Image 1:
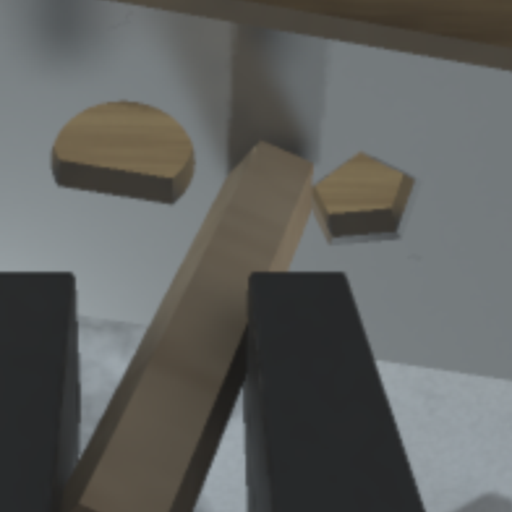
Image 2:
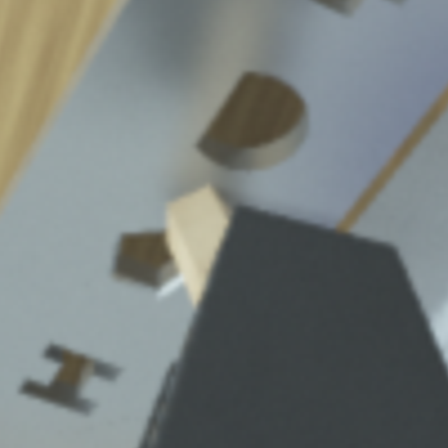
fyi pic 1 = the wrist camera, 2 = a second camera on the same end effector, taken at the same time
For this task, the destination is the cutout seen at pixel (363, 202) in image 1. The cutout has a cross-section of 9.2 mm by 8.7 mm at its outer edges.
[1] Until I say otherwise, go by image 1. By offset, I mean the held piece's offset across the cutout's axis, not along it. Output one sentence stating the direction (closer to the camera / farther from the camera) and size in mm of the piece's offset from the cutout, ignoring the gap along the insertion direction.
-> The piece is 4 mm closer to the camera.
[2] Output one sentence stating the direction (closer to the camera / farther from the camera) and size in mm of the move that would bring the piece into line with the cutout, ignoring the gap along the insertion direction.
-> Move it 4 mm farther from the camera.
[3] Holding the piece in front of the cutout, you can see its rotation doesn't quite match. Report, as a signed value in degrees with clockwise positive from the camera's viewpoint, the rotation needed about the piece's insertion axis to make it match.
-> +12 degrees
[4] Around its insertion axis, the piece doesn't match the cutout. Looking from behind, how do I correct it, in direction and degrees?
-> Clockwise by 12°
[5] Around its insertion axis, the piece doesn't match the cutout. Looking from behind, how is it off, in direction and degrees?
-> Counter-clockwise by 12°
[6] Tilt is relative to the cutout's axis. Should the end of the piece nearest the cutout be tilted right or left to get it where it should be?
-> left
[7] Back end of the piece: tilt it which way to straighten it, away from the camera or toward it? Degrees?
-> Away from the camera, 11°
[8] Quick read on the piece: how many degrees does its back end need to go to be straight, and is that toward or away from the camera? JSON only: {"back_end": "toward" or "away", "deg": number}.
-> {"back_end": "away", "deg": 11}
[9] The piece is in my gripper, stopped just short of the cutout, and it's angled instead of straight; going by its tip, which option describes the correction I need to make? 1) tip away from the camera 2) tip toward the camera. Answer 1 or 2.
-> 2
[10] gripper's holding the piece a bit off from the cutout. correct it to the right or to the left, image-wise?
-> to the right
